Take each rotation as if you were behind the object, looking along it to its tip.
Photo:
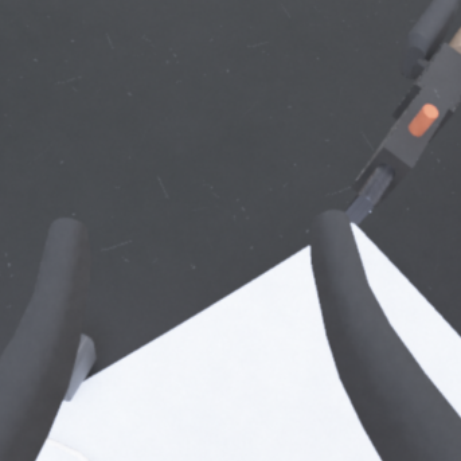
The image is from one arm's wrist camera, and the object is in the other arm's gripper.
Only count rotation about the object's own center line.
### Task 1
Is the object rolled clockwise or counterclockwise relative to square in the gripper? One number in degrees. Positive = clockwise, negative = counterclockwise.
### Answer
-12
